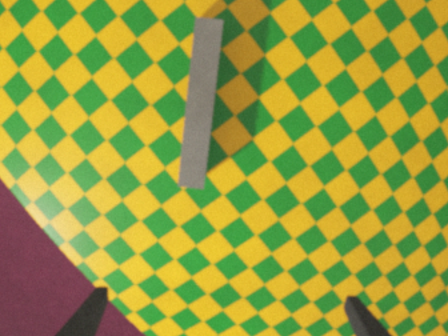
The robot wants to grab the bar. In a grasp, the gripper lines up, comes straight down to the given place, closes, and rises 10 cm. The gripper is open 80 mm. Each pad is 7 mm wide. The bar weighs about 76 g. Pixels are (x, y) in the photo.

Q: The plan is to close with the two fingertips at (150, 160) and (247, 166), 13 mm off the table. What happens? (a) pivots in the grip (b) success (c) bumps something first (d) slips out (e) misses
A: b
